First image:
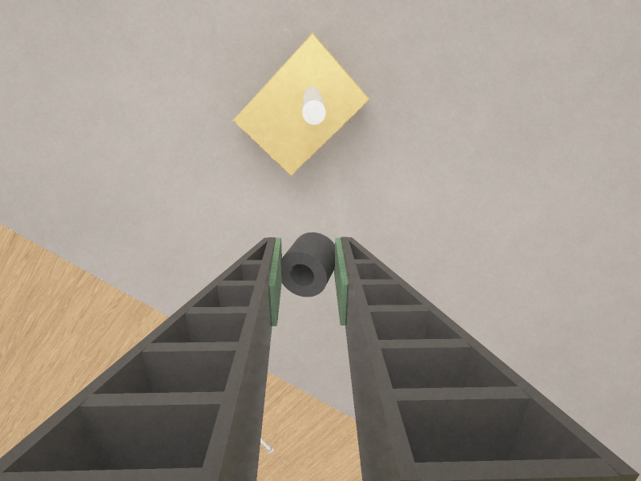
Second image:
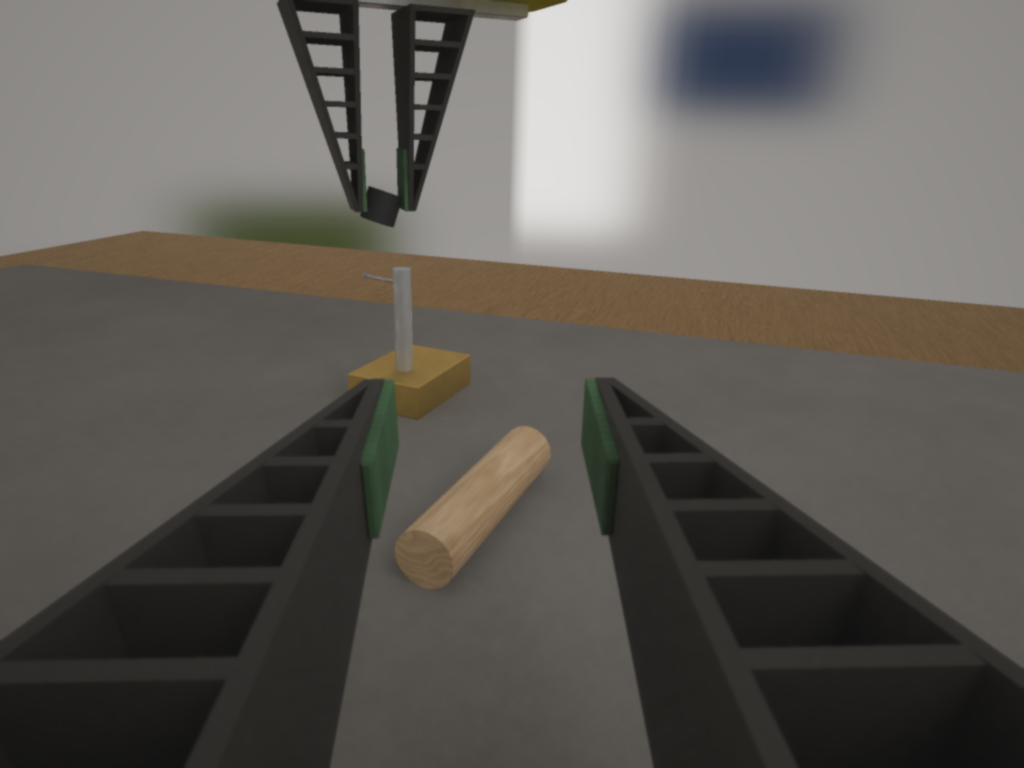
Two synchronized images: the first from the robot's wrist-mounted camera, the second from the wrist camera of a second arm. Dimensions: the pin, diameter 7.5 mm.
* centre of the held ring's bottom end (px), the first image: (315, 253)
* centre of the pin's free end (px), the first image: (314, 112)
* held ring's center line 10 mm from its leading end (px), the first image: (306, 268)
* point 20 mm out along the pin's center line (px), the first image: (315, 124)
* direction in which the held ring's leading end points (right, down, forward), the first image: [0.29, -0.44, 0.85]
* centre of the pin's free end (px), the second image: (401, 268)
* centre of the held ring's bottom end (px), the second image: (376, 221)
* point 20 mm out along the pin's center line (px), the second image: (400, 219)
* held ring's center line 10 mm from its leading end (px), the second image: (383, 200)
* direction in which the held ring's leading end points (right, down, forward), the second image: [-0.32, 0.92, 0.21]
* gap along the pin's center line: 1.32 cm
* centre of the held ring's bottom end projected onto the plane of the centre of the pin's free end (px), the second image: (378, 250)
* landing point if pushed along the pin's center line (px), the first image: (315, 236)

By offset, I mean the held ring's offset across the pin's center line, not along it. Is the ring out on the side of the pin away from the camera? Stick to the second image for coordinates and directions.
Yes

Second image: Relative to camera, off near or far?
Far

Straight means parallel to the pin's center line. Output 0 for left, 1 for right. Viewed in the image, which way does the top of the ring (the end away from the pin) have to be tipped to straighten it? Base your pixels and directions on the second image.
0

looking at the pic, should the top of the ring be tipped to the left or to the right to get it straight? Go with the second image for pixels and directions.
left

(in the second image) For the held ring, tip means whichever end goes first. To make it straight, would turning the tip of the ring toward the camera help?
No

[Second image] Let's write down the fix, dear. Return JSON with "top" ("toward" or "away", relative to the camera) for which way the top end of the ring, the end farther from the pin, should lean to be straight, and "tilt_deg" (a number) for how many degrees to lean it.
{"top": "toward", "tilt_deg": 5}
